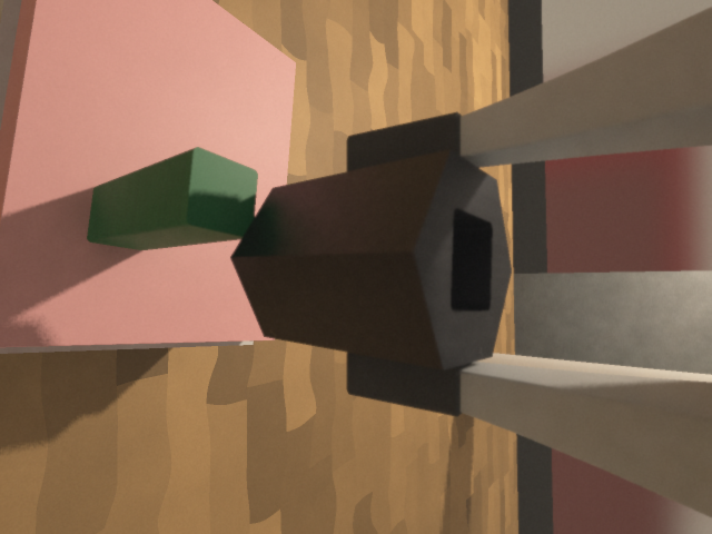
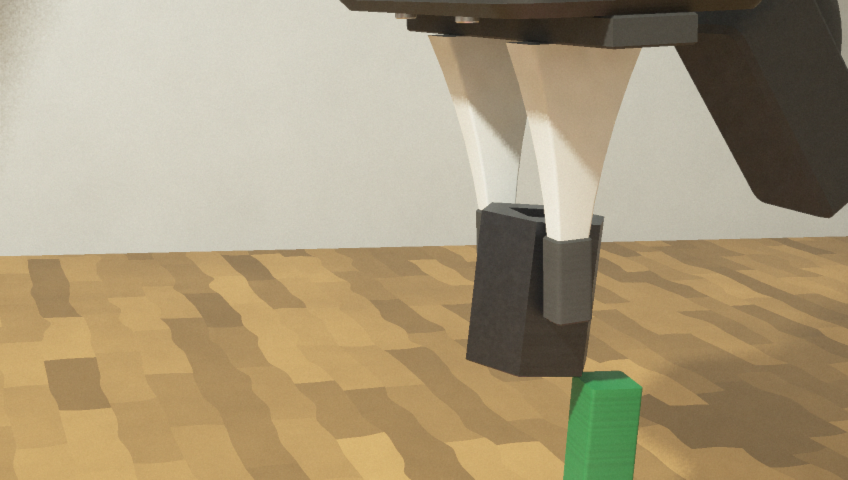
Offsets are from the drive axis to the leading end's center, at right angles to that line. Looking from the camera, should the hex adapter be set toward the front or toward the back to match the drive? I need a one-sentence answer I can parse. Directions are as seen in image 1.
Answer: It should be set toward the front.
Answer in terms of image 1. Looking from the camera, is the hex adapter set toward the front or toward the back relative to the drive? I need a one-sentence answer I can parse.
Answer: It is set toward the back.
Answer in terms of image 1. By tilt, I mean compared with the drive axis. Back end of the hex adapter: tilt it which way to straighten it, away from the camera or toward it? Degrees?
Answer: Away from the camera, 3.2°
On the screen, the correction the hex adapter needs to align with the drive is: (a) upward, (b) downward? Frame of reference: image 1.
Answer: (a) upward
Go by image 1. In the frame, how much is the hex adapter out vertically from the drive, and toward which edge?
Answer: 14.0 mm, toward the bottom edge
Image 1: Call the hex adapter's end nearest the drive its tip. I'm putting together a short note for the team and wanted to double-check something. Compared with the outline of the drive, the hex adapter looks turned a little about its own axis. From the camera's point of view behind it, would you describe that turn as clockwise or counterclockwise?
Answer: Counterclockwise
